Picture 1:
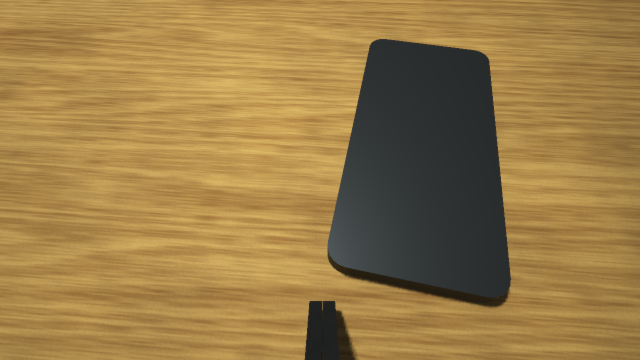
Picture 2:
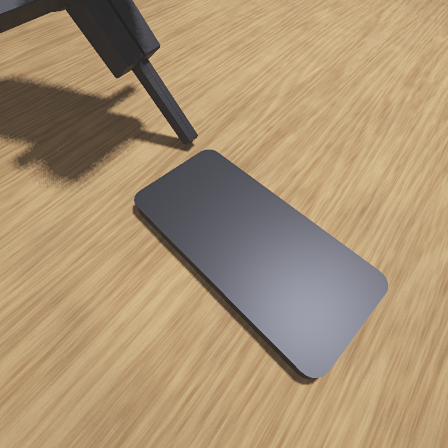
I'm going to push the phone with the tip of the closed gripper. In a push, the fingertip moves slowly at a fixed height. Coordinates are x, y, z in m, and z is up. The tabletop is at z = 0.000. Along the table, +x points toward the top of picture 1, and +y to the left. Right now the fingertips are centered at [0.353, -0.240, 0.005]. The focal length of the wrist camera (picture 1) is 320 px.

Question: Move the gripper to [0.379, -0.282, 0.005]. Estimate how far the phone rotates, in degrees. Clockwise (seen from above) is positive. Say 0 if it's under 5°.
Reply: -11

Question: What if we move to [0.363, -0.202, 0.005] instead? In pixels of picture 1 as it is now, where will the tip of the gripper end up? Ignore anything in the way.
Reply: [225, 286]

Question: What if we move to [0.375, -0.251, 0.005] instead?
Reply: [349, 255]
